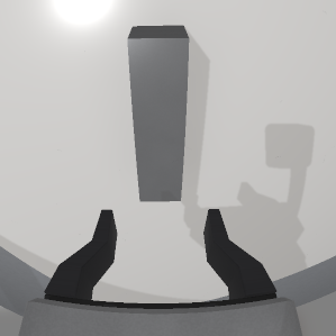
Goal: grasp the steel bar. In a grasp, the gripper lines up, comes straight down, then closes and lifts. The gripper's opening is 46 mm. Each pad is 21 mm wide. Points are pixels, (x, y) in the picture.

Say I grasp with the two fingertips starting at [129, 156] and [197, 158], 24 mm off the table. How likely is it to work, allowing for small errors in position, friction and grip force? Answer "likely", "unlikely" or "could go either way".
could go either way
